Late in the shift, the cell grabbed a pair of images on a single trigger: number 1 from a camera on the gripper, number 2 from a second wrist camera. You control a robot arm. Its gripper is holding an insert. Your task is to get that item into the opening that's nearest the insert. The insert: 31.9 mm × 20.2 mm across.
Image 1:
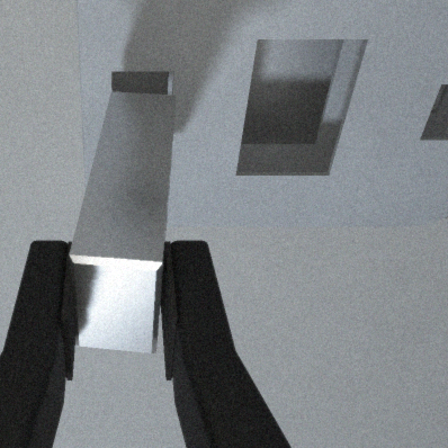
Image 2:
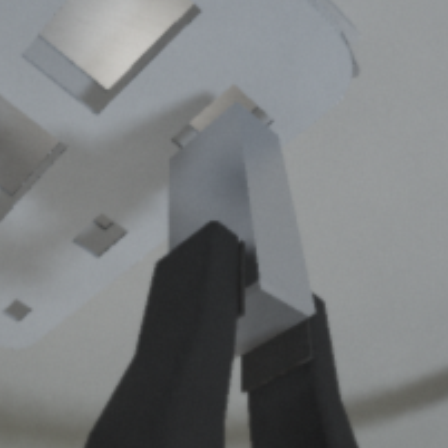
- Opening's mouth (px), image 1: (141, 113)
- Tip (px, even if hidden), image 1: (142, 133)
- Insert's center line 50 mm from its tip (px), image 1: (126, 239)
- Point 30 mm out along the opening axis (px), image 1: (144, 166)
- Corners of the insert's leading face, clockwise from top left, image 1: (115, 93), (172, 96), (167, 171), (116, 167)
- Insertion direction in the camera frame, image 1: [0.00, -0.62, 0.78]
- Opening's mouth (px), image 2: (221, 130)
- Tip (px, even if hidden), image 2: (223, 144)
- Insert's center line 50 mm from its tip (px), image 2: (233, 257)
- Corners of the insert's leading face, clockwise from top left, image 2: (174, 156), (236, 103), (273, 133), (211, 182)
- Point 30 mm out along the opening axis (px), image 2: (219, 180)
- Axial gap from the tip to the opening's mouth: 11 mm
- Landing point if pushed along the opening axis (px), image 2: (224, 128)
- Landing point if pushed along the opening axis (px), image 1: (141, 116)
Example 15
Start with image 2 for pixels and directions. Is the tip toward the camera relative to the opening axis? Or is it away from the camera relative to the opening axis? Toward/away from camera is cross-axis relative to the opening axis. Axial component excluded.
Toward
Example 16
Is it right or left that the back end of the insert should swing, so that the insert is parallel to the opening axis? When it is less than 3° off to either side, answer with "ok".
Left
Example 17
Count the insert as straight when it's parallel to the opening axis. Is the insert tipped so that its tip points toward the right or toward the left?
Its tip points toward the left.
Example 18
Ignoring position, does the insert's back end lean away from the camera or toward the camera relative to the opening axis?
Away
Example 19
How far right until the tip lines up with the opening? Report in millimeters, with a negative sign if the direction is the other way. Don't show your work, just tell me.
-1
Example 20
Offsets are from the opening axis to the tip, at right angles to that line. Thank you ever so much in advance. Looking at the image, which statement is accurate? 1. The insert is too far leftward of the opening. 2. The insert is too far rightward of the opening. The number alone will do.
2
